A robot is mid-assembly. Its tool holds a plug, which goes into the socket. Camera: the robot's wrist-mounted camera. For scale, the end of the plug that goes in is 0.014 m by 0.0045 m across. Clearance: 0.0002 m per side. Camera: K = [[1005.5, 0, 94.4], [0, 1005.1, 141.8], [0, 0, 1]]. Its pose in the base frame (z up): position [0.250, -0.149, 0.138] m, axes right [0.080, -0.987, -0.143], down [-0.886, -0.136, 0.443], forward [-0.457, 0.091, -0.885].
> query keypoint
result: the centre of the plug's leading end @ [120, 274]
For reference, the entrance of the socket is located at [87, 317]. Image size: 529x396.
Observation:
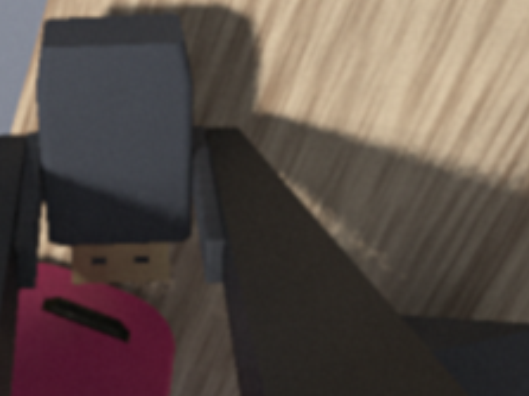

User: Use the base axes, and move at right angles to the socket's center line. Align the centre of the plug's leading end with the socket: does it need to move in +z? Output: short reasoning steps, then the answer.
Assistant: Move right ≈ -1.8 mm, along [-0.27, -0.96, 0.12]
Move away from the camera ≈ 1.8 mm, along [-0.03, -0.12, -0.99]
z: -1.8 × 0.12 + 1.8 × -0.99 = -2.0 mm
Final answer: no
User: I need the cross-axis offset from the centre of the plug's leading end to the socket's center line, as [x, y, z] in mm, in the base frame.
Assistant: [0.4, 1.5, -2.0]
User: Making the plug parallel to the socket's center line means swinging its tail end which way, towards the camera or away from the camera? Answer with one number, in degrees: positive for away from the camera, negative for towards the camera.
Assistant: 7
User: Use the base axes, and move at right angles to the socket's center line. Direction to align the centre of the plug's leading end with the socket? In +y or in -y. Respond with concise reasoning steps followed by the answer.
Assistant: Move right ≈ -1.8 mm, along [-0.27, -0.96, 0.12]
Move away from the camera ≈ 1.8 mm, along [-0.03, -0.12, -0.99]
y: -1.8 × -0.96 + 1.8 × -0.12 = 1.5 mm
Final answer: +y
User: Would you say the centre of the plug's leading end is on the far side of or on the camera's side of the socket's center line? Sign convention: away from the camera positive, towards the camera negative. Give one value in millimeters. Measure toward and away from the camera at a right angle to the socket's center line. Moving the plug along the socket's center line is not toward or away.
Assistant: -1.8
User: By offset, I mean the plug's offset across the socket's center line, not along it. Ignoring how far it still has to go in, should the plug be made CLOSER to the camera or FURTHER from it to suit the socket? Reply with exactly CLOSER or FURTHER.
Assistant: FURTHER
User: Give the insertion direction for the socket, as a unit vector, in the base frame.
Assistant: [-0.96, 0.27, 0.00]
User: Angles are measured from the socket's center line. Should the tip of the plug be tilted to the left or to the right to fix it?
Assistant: The tip should be tilted to the left.
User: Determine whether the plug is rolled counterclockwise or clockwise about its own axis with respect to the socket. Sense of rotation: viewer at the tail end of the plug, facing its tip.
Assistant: counterclockwise
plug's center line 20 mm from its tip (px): [116, 158]
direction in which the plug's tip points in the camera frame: [0.04, 0.86, 0.51]
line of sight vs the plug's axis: 52 degrees
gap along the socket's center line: 11.0 mm
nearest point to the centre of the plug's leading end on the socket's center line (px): [112, 262]
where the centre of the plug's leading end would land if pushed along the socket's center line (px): [95, 328]
